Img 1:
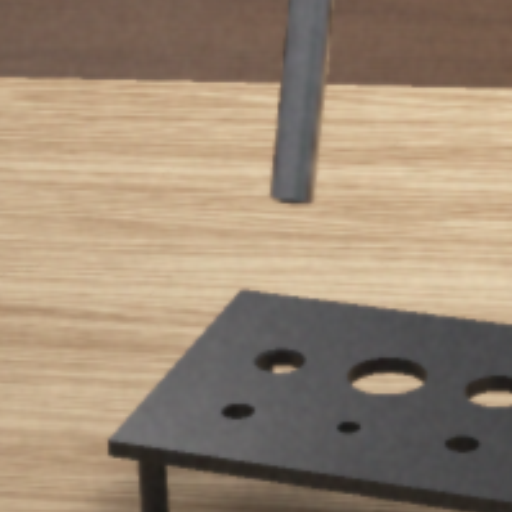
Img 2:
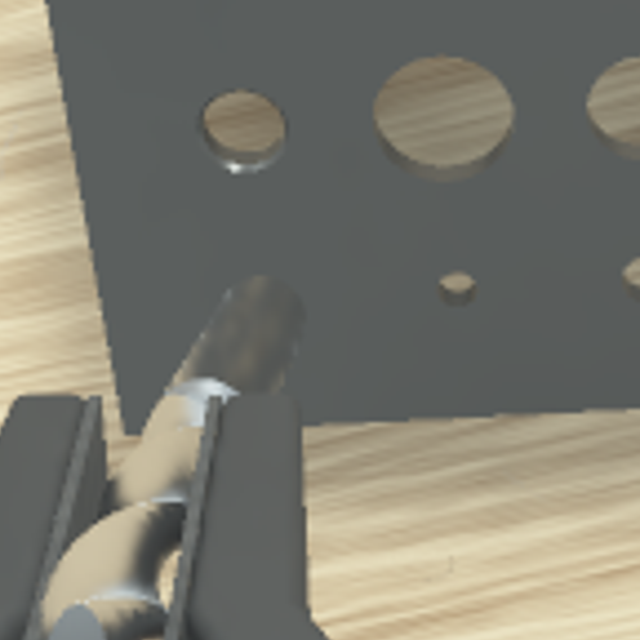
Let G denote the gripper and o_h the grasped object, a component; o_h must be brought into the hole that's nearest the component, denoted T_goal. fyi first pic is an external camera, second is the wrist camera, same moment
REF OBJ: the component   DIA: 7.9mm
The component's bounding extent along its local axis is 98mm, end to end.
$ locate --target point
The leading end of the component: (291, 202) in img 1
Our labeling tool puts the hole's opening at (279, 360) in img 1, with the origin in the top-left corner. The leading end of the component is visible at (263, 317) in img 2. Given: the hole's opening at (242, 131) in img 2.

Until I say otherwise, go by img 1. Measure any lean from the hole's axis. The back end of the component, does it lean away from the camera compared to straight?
Yes

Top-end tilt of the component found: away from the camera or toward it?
The top end is tilted 20° away from the camera.

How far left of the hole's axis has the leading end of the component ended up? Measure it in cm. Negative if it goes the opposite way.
-0.32

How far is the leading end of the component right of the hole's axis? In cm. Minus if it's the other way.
0.32

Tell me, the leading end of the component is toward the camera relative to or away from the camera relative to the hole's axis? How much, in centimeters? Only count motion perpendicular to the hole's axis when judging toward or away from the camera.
toward, 0.31 cm

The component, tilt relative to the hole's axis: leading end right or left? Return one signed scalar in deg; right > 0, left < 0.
-8
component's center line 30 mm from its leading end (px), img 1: (308, 30)
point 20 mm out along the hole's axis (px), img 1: (275, 258)
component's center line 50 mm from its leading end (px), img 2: (191, 453)
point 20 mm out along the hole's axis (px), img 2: (226, 234)
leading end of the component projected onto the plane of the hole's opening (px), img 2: (285, 143)
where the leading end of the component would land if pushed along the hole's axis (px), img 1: (298, 367)

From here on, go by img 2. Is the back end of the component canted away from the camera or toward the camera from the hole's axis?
toward

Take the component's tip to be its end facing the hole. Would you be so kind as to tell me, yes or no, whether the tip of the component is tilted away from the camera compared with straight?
Yes
